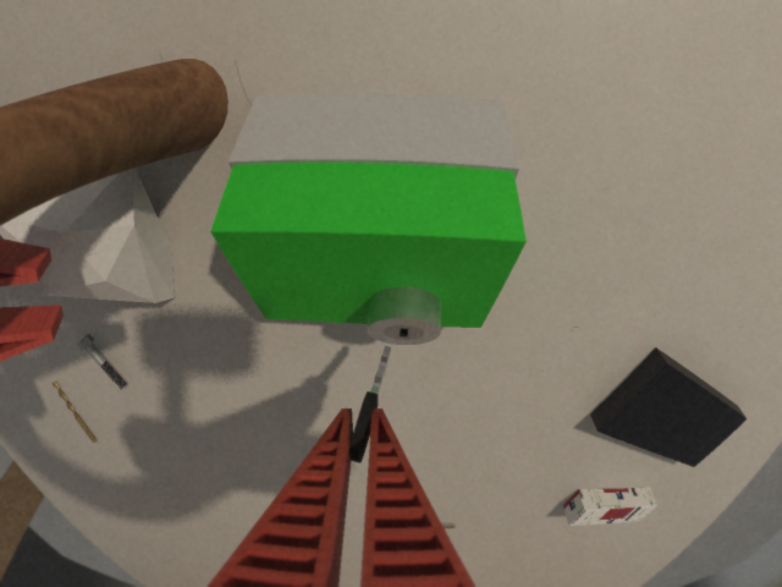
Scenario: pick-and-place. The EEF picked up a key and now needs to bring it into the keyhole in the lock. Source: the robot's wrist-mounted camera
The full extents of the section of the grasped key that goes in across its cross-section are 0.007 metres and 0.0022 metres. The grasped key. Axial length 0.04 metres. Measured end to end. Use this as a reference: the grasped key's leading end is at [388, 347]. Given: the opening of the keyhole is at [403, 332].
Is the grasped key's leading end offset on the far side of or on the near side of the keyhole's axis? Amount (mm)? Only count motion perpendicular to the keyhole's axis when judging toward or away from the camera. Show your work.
Tip at [388, 347], keyhole at [403, 332]
Gap along the axis ≈ 0.4 mm
Pushed straight in, it lands at [388, 346]
Its miss has a component of 14.1 px to the far side
Scale that way ≈ 1.05 px/mm
Offset = 14.1 / 1.05 = 13.4 mm
Answer: Far side, 13.4 mm

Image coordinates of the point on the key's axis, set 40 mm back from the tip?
[354, 459]

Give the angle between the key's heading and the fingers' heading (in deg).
46°

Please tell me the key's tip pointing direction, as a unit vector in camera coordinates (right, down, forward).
[0.26, -0.84, 0.48]

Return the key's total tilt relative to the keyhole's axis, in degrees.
13°
